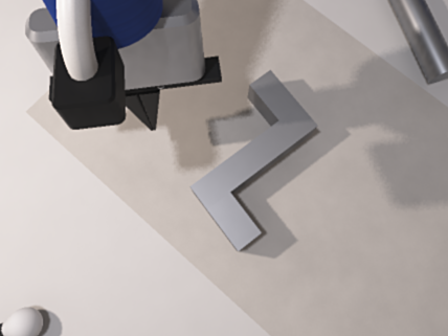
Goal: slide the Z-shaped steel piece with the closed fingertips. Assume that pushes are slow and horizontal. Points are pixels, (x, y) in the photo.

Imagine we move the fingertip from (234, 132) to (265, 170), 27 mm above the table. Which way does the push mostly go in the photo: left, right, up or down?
down

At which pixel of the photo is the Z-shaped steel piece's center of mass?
(253, 159)

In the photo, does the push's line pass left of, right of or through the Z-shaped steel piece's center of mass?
Through it

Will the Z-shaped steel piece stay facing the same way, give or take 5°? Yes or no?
Yes
